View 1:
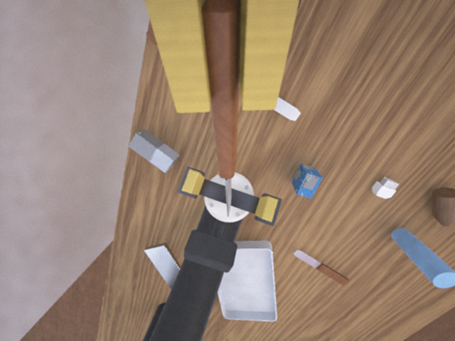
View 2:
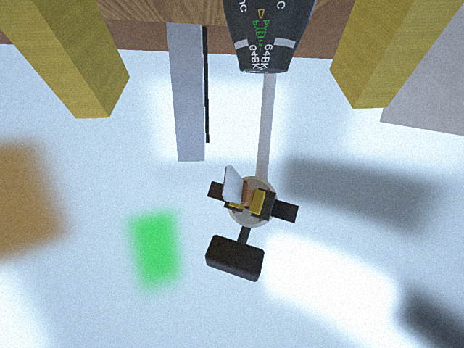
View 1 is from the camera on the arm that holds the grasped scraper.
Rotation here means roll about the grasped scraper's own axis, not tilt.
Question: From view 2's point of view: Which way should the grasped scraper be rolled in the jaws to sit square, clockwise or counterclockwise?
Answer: Clockwise
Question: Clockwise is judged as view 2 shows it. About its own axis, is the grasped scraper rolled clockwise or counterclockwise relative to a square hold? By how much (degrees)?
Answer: 9.1 degrees counterclockwise
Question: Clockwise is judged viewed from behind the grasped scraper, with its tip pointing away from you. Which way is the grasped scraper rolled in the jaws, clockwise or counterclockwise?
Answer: Clockwise
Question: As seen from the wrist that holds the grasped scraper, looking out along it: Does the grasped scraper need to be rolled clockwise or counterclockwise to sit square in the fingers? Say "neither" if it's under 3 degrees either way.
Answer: Counterclockwise
